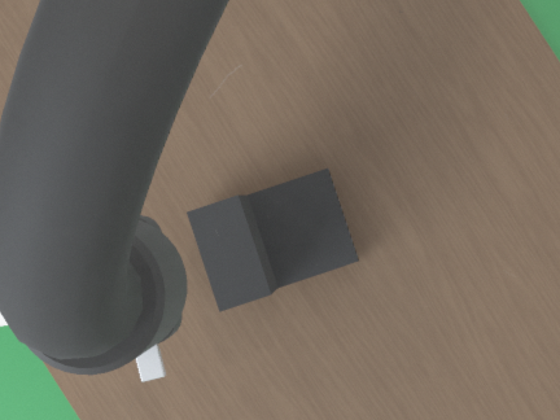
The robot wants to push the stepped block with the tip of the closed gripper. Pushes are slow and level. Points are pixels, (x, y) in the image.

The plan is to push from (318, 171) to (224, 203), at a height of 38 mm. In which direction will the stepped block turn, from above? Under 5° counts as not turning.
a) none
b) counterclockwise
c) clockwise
b
